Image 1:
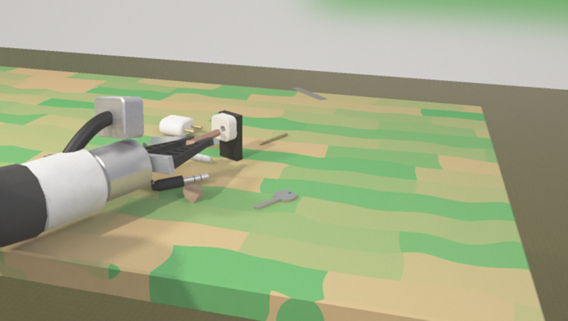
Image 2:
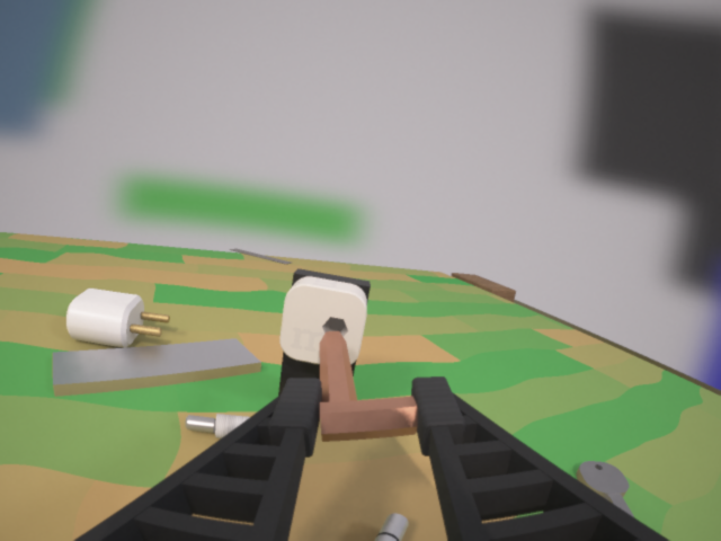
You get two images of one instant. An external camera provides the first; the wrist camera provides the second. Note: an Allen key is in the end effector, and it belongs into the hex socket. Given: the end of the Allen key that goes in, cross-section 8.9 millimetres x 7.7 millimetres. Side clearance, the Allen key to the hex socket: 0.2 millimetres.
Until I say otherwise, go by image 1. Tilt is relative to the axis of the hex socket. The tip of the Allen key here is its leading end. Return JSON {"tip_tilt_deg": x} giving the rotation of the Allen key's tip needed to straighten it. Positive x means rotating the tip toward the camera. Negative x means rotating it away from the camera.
{"tip_tilt_deg": 6.1}
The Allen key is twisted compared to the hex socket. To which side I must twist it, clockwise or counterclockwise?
Clockwise
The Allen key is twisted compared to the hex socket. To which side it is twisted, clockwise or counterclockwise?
Counterclockwise
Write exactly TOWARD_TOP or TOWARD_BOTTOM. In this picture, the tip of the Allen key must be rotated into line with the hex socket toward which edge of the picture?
TOWARD_BOTTOM
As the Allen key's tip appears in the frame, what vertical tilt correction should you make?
Tip tilted down
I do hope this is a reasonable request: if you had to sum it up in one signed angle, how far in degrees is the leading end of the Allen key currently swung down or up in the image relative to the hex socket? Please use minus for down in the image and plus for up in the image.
+2.9°
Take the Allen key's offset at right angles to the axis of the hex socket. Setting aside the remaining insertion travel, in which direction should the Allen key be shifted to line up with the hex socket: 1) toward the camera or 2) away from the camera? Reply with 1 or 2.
1
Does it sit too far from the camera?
Yes.
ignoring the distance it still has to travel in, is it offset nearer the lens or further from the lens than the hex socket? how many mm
further from the lens, 0.8 mm
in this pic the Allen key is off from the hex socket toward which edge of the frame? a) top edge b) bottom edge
b
